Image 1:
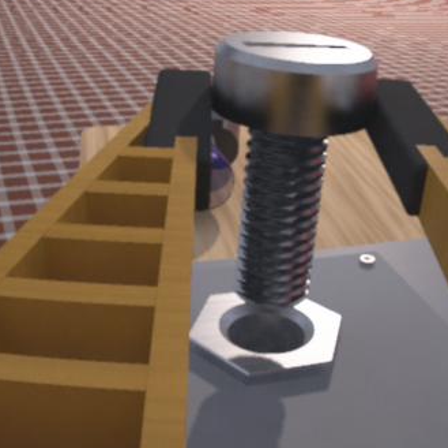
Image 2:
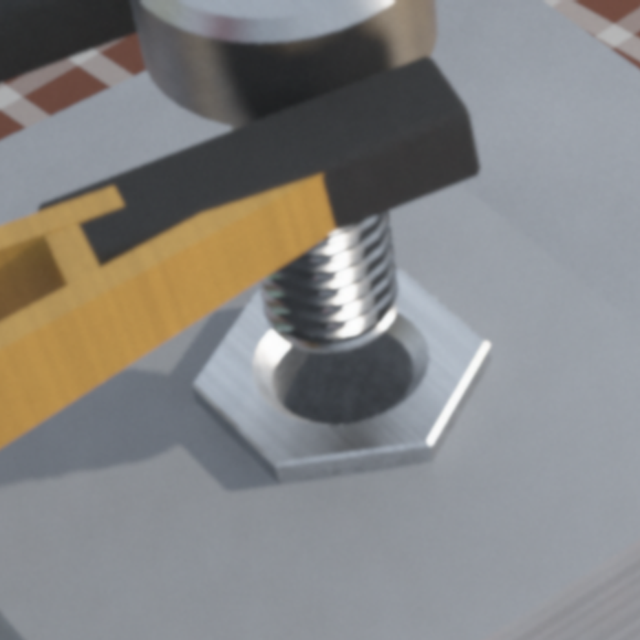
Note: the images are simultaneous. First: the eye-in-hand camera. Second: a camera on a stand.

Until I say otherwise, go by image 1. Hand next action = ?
It's lined up and straight, so guide it straight in.
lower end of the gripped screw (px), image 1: [270, 291]
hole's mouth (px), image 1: [267, 326]
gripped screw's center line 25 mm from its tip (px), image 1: [283, 180]
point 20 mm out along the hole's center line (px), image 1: [273, 243]
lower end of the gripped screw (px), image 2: [332, 307]
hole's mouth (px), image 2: [341, 362]
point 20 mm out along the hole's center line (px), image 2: [320, 233]
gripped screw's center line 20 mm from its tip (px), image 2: [312, 175]
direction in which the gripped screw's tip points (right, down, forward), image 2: [0.01, 0.66, 0.75]
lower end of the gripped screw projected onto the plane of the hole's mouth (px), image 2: [341, 362]
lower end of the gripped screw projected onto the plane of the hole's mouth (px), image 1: [267, 326]

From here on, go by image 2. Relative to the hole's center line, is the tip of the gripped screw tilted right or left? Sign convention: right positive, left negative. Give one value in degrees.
-0.3
